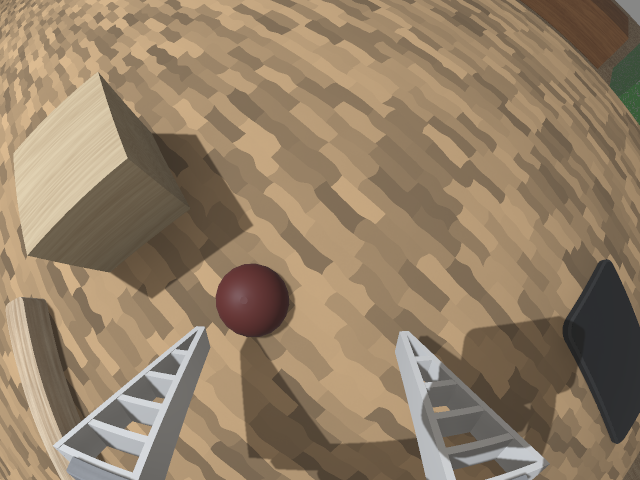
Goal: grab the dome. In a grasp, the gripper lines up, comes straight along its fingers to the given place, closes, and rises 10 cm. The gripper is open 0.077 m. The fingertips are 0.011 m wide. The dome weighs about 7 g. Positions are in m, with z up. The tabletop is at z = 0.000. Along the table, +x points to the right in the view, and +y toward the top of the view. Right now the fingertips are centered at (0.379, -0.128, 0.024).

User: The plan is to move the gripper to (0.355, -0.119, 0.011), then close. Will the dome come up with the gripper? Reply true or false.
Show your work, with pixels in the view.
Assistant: Open fingertips: (169, 310) and (334, 318)
Their height above the table: 0.011 m
Way in: clear.
The fingers overlap it by 0.005 m from their tips.
They meet a corner or a slope.
That's too steep for friction to hold.
Answer: false

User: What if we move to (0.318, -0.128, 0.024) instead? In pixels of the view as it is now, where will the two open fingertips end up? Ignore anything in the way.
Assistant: (95, 322) and (243, 342)

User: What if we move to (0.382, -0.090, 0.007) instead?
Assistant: (227, 252) and (390, 255)

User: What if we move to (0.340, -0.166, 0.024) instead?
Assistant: (135, 407) and (300, 431)

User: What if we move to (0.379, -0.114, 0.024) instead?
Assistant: (208, 304) and (397, 308)

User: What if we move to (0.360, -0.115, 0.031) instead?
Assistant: (158, 302) and (351, 311)

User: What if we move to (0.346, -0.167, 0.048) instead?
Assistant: (115, 430) and (314, 463)

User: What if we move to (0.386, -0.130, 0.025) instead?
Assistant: (221, 343) and (413, 345)
